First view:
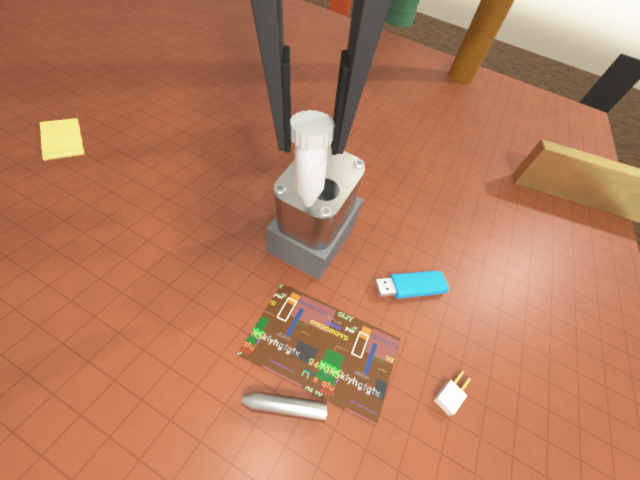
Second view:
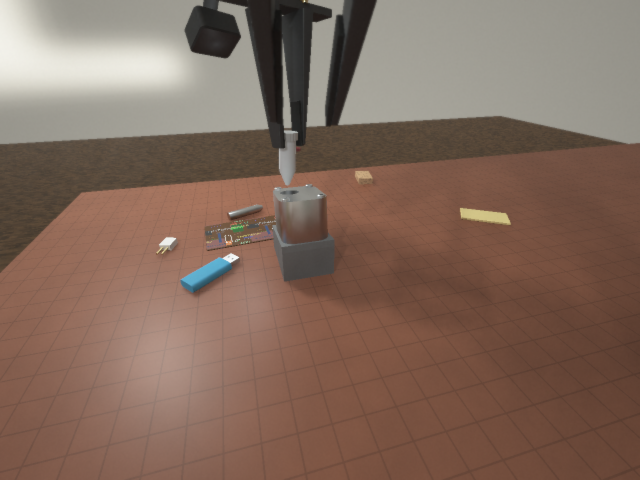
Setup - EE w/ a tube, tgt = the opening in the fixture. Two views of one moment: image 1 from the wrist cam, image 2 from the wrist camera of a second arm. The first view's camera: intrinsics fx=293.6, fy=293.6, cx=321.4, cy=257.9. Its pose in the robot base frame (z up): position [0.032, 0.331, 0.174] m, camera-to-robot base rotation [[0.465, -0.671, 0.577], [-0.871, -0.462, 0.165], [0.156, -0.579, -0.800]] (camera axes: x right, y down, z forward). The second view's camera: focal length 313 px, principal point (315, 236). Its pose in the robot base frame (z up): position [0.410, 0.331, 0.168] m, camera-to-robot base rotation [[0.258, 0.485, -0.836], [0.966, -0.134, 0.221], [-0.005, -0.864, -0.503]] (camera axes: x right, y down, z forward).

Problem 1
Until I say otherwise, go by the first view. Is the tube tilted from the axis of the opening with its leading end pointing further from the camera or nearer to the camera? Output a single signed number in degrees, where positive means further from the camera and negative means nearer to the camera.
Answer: -7

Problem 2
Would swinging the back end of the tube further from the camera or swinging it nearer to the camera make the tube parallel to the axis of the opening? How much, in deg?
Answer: nearer, 7°

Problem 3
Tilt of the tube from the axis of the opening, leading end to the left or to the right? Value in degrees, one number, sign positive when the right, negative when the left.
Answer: 1

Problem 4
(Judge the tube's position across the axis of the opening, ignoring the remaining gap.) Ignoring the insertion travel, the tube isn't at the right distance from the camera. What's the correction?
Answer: Move it farther from the camera.

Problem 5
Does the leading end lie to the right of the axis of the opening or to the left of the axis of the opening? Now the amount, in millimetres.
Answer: left, 8 mm

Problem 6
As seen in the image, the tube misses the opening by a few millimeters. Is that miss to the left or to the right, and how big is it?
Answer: To the left, 8 mm
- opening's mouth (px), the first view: (325, 189)
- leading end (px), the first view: (308, 204)
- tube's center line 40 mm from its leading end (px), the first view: (311, 137)
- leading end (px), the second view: (287, 184)
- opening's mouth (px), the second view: (289, 192)
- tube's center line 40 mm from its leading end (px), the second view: (287, 139)
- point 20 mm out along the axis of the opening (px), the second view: (287, 169)
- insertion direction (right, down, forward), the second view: [0.05, 0.93, 0.36]
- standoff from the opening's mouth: 4 mm
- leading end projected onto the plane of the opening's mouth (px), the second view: (287, 188)
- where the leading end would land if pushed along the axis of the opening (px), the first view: (308, 208)

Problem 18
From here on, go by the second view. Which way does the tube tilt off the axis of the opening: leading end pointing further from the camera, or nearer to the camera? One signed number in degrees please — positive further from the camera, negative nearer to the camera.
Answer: 5

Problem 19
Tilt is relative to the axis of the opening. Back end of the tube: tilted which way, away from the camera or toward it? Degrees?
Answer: Toward the camera, 5°
